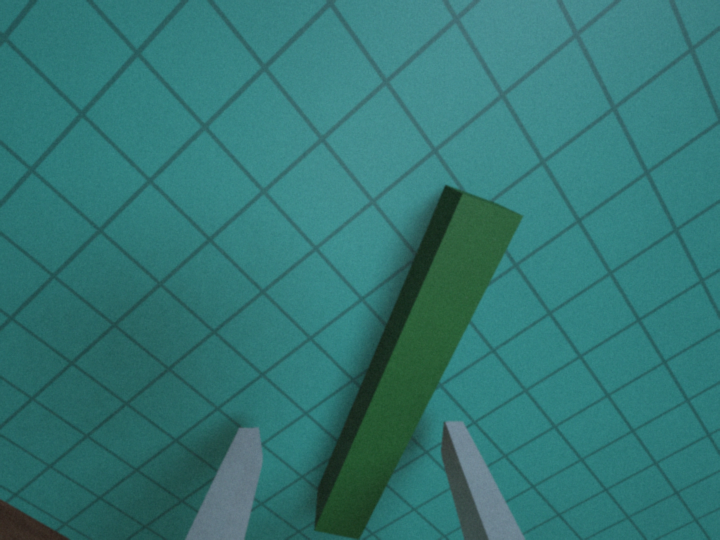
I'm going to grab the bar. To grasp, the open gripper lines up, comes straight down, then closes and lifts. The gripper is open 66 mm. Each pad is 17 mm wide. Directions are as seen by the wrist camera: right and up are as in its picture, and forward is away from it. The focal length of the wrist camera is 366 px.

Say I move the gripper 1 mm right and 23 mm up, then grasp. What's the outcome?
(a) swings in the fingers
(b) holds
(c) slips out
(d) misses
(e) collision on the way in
b

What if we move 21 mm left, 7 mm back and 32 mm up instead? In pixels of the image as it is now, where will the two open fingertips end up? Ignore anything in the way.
[193, 358] and [385, 353]

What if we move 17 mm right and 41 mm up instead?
[306, 328] and [487, 324]
